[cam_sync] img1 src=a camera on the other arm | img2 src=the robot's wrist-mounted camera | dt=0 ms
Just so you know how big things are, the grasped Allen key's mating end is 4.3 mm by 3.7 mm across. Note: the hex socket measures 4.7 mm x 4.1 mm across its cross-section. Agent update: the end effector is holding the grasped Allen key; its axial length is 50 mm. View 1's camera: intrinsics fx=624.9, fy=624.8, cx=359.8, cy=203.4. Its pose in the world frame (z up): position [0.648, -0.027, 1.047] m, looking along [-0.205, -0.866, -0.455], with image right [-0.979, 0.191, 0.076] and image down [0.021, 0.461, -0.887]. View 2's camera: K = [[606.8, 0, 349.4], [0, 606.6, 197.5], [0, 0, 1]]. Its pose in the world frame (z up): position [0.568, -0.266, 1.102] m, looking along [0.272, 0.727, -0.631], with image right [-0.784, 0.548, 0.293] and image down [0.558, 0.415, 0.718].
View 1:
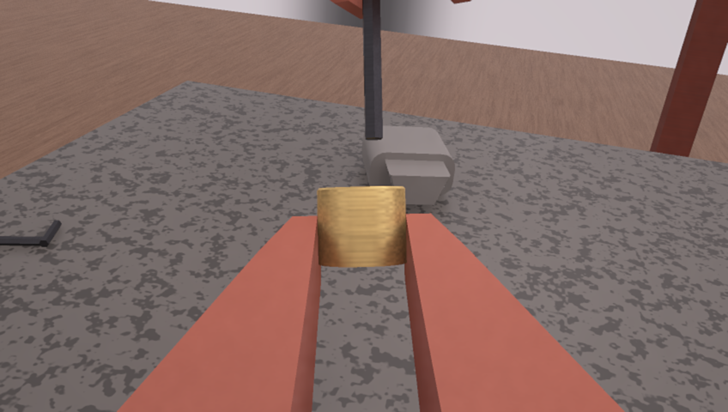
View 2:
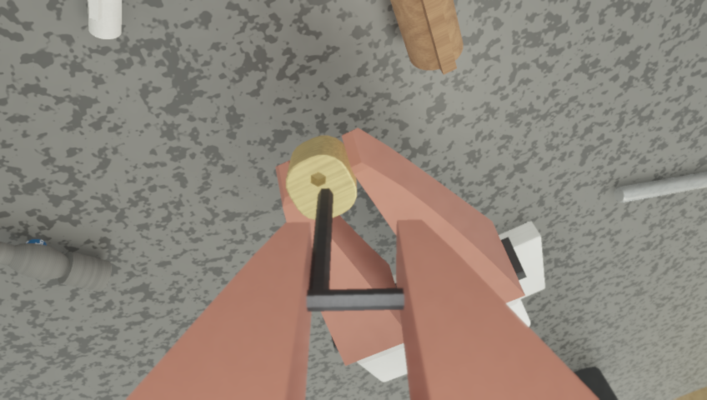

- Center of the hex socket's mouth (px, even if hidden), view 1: (363, 188)
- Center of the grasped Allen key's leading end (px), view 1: (374, 139)
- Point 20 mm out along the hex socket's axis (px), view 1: (361, 97)
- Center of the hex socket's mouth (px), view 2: (318, 179)
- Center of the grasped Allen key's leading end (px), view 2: (325, 194)
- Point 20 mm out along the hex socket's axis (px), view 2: (314, 212)
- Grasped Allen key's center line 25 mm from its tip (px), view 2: (322, 241)
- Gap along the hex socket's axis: 10.6 mm
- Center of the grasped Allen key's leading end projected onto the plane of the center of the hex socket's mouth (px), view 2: (326, 177)
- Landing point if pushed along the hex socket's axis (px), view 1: (375, 187)
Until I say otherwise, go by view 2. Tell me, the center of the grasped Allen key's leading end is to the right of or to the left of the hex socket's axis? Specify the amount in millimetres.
Right, 2.4 mm
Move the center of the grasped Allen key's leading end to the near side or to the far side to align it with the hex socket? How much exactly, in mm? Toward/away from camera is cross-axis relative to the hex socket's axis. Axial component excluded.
Far side, 0.9 mm
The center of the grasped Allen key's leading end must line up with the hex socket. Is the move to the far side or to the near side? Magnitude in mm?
Far side, 0.9 mm
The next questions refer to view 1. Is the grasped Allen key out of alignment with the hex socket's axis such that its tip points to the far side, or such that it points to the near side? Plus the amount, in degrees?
0 deg
